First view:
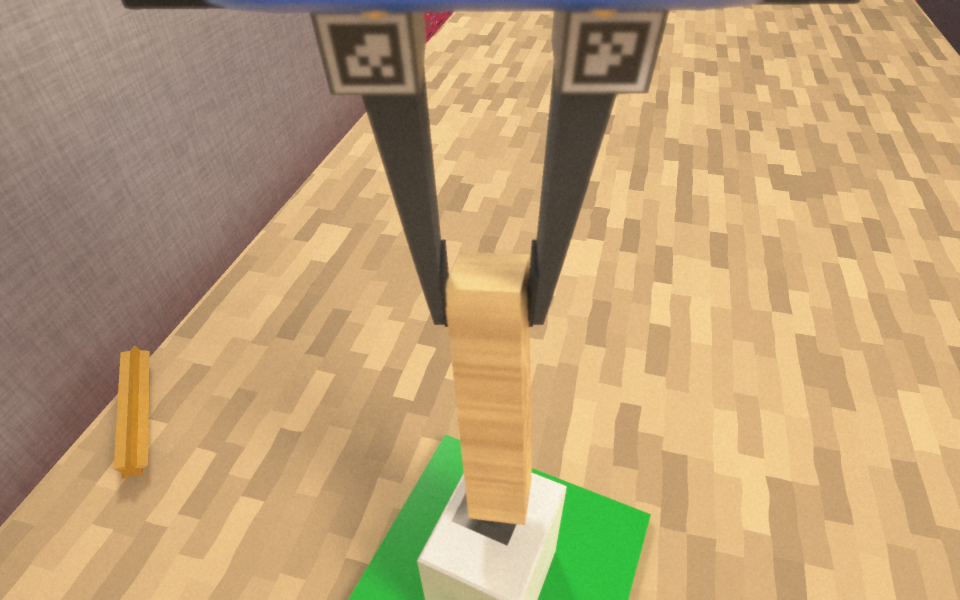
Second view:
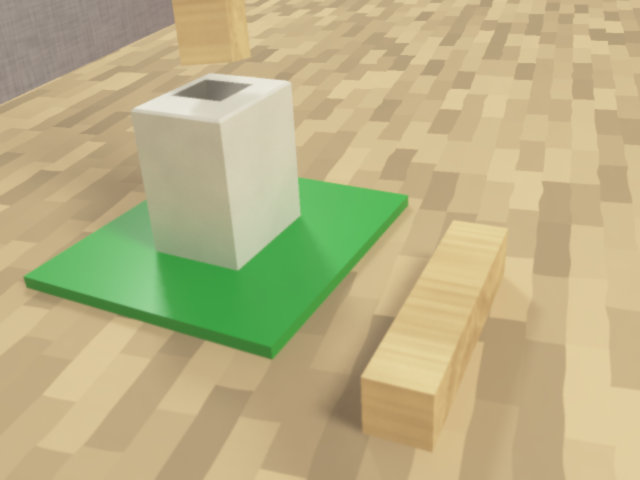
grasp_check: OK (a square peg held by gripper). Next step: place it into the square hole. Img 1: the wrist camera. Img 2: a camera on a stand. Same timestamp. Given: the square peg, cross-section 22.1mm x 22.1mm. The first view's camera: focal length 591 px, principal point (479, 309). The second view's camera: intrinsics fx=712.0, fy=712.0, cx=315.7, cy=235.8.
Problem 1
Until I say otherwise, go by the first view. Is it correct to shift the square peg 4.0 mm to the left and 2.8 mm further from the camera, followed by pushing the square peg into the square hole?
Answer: No. Swing the square peg's rear end 3° to the right and 10° nearer to the camera, pivoting on its bottom. Twist it 14° clockwise, as seen from its rear end. Then make that move, and push it straight in.

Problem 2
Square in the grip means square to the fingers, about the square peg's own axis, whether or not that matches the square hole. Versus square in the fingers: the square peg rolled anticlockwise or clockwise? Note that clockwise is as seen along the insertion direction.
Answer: clockwise

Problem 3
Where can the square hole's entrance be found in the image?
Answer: (491, 506)

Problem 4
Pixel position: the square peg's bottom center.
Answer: (501, 498)

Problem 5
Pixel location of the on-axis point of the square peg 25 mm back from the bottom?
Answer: (498, 455)

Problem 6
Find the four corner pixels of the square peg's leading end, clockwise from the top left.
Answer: (479, 473), (531, 479), (525, 525), (468, 518)

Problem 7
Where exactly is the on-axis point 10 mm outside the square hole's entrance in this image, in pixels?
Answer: (491, 495)

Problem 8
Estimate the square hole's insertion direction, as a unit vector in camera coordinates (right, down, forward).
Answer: [0.01, 0.72, 0.70]

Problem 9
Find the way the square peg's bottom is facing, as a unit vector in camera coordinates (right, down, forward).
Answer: [0.06, 0.83, 0.56]

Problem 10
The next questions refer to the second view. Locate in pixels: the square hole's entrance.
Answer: (212, 89)

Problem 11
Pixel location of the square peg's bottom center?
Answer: (216, 61)

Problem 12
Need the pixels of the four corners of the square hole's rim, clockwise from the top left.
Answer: (170, 95), (205, 79), (253, 84), (220, 101)

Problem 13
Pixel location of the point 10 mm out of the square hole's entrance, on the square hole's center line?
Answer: (209, 66)

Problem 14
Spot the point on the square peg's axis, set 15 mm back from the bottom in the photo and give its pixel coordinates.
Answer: (212, 23)

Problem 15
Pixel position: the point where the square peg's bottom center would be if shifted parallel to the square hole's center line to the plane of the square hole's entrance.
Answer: (220, 91)

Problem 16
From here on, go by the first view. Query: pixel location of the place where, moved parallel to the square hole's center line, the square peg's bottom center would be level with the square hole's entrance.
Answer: (500, 513)
